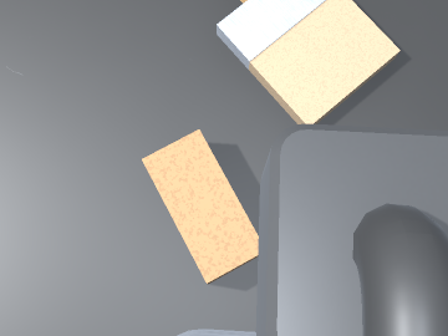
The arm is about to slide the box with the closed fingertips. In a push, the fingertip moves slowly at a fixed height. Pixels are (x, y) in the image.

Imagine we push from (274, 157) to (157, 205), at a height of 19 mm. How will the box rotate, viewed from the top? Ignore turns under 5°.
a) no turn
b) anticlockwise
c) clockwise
b
